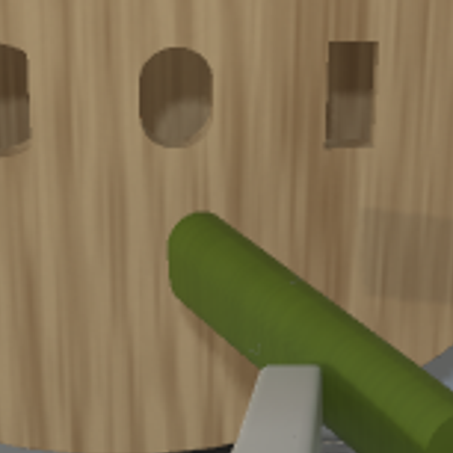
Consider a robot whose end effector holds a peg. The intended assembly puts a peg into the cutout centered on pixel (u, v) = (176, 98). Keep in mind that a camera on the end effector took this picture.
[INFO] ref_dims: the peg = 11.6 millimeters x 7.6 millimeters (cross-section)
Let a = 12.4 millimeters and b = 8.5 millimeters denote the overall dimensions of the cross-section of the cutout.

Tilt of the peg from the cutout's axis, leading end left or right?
Left
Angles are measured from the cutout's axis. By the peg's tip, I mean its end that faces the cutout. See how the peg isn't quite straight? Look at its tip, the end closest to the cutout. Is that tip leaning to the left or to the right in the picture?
Left
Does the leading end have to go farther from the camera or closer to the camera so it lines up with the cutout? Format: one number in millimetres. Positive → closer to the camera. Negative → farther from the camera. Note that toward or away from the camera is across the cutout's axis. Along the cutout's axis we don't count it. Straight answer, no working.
16.0
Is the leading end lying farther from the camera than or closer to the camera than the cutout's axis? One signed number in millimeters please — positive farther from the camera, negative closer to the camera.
16.0
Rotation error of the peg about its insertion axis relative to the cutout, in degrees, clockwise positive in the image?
-4
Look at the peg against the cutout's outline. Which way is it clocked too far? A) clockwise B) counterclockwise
B
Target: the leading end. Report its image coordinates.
(199, 258)
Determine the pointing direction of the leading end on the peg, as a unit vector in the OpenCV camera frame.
[-0.54, -0.36, 0.77]
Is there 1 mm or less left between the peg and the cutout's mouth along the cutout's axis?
No
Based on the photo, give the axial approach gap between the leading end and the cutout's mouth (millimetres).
9.3
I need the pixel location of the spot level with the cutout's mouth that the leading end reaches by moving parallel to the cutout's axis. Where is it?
(191, 224)
